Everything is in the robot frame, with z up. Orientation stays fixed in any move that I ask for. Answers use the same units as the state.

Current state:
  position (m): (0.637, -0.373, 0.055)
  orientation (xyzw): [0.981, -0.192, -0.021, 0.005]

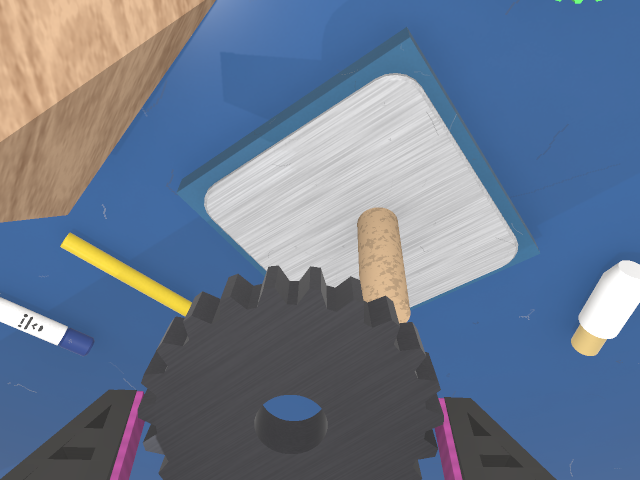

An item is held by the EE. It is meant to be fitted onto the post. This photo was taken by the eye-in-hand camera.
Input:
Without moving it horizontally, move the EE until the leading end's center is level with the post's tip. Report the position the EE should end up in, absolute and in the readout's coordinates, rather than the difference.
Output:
(0.637, -0.373, 0.021)
